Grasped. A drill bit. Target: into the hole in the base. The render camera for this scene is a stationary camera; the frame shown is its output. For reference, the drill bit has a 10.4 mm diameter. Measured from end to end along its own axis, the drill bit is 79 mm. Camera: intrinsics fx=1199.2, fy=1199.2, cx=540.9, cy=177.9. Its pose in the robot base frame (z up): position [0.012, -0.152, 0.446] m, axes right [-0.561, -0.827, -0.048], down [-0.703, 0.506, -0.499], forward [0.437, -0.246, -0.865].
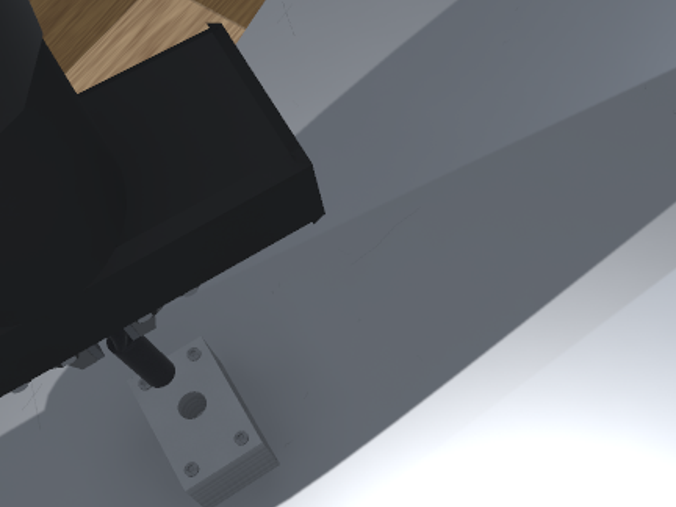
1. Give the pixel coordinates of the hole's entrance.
(192, 405)
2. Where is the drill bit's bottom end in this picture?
(161, 374)
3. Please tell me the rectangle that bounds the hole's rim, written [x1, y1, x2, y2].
[177, 391, 206, 419]
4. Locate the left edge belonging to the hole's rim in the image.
(177, 405)
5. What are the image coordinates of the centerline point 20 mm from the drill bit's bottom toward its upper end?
(139, 354)
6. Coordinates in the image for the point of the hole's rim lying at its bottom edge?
(190, 419)
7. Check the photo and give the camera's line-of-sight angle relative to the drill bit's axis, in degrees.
29
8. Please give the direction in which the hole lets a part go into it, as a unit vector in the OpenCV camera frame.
[0.05, 0.50, 0.87]
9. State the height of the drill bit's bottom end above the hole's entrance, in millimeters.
32.8
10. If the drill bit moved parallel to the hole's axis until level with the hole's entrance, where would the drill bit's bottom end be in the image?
(190, 406)
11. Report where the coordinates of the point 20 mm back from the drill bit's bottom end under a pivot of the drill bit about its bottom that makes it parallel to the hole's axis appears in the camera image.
(142, 352)
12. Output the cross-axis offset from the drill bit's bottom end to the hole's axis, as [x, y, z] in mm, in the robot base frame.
[0.0, -0.7, 0.0]
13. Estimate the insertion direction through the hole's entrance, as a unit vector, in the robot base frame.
[0.00, 0.00, -1.00]
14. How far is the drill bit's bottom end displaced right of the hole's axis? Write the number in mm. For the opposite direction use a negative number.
-0.6
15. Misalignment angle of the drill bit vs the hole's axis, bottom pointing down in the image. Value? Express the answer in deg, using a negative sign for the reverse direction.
-1
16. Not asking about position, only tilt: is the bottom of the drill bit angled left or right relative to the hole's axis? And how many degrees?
2° right
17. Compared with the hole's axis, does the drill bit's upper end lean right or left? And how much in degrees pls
2° left
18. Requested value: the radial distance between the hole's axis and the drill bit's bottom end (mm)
0.7
